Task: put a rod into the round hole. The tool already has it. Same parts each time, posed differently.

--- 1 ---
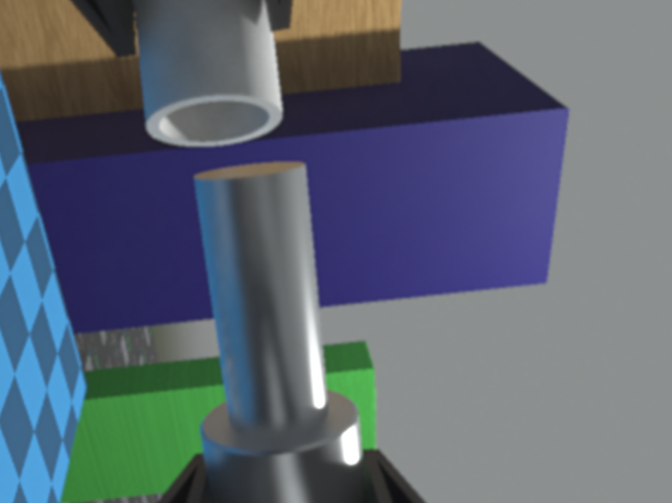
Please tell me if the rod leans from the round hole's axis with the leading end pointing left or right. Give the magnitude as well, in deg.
left, 1 deg
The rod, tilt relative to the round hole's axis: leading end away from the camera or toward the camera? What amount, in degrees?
toward, 23 deg
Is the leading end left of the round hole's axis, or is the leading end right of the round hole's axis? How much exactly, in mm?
right, 4.0 mm
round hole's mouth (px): [214, 122]
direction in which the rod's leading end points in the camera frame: [-0.11, -0.94, -0.33]

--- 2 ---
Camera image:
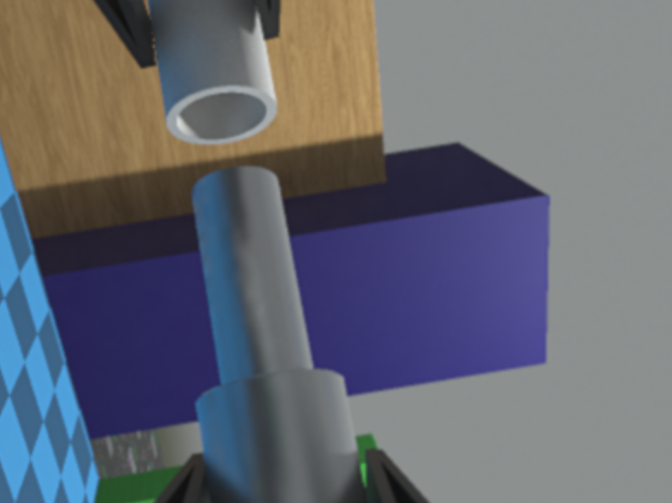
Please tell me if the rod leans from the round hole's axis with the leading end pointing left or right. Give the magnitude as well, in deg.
0 deg
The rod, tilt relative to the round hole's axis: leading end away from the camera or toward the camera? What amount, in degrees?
away, 4 deg
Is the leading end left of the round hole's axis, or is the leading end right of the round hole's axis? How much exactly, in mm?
right, 0.1 mm
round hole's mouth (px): [222, 117]
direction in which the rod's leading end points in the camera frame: [-0.17, -0.95, 0.26]

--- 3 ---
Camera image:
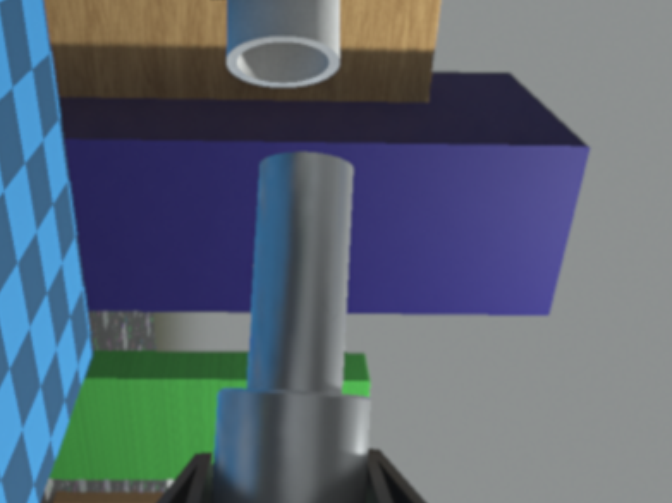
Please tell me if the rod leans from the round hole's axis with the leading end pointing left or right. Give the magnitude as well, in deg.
right, 3 deg
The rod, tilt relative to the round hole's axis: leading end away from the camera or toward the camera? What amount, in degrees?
away, 1 deg
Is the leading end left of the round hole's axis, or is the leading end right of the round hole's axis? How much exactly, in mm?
right, 3.8 mm
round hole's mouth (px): [283, 63]
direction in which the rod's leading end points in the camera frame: [0.06, -1.00, 0.08]

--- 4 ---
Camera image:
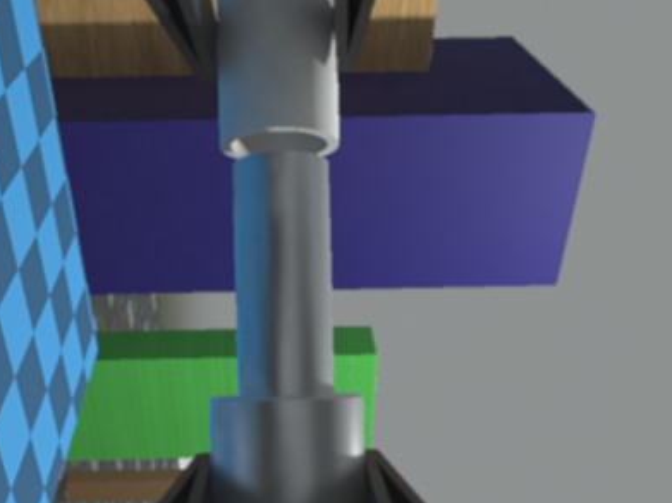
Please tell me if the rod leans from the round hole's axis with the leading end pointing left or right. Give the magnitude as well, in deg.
0 deg
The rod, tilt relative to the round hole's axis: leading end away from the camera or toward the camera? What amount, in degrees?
0 deg
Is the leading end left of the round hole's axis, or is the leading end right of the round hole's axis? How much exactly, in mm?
right, 0.1 mm
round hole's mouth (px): [279, 146]
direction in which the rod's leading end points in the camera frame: [-0.02, -1.00, 0.03]

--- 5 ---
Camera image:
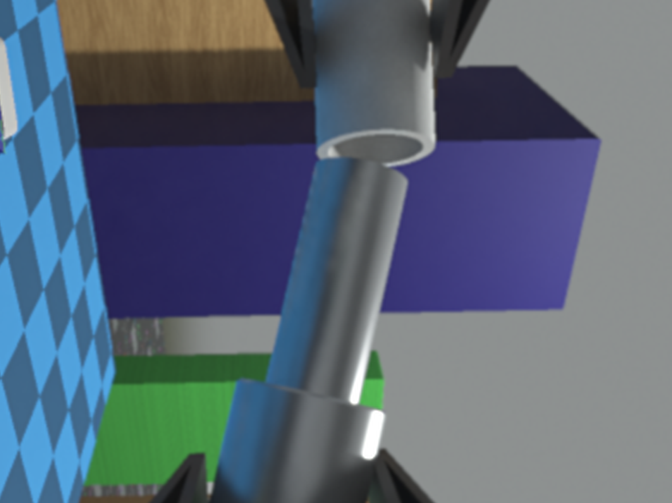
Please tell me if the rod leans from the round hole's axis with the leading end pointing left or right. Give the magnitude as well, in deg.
right, 14 deg
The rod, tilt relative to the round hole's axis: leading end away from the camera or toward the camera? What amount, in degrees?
away, 3 deg
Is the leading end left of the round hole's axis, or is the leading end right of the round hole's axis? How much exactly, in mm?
left, 2.4 mm
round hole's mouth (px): [375, 150]
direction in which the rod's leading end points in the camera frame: [0.22, -0.97, 0.07]

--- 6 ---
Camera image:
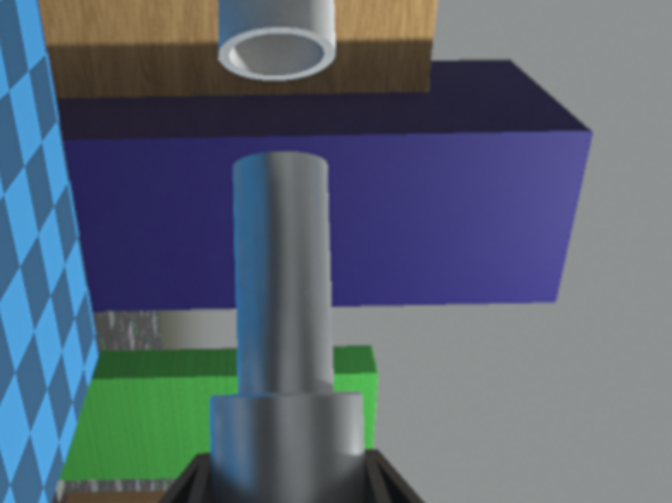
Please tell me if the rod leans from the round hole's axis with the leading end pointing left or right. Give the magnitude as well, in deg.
0 deg
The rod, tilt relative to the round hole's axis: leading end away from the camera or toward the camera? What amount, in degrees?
0 deg
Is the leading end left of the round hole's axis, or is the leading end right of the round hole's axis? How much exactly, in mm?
0.0 mm
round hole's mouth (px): [277, 55]
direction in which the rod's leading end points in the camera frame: [-0.03, -1.00, 0.06]

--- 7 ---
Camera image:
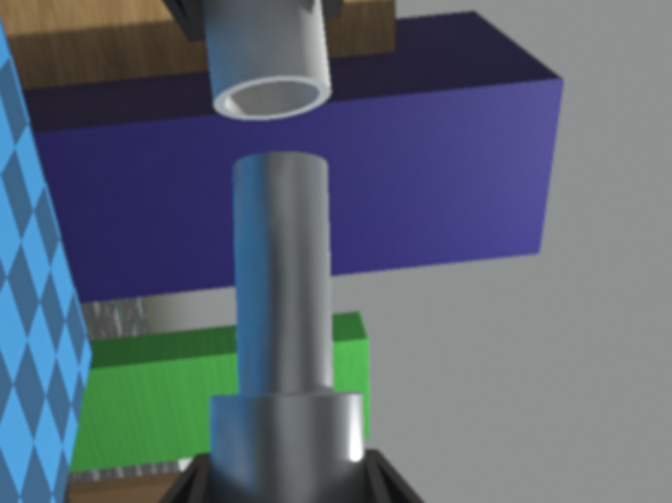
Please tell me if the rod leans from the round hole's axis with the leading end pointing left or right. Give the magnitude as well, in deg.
right, 5 deg
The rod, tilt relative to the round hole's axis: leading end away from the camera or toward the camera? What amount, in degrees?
away, 3 deg
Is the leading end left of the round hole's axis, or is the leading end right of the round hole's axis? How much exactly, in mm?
0.0 mm
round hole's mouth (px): [272, 99]
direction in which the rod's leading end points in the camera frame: [-0.03, -1.00, 0.06]
